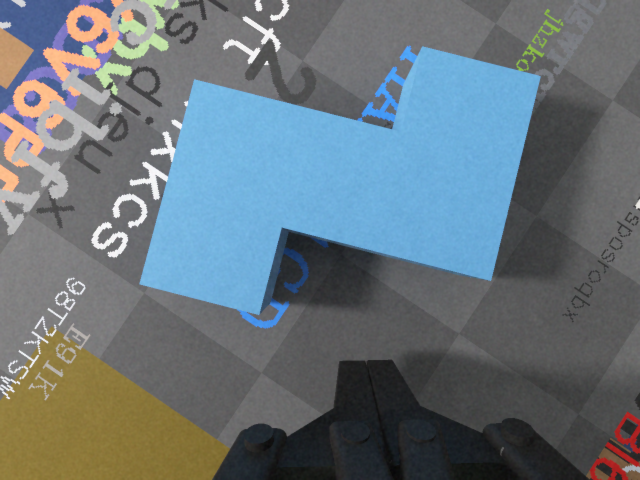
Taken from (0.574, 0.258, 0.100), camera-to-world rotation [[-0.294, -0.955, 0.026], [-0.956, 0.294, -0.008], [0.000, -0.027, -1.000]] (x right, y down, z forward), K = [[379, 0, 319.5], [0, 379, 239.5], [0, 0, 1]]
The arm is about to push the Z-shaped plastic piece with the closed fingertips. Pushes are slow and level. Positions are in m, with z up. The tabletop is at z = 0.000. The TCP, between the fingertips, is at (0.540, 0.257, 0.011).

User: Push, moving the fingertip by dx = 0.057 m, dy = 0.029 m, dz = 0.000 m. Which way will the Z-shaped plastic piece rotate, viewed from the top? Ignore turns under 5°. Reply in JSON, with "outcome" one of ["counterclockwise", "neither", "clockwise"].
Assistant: {"outcome": "clockwise"}
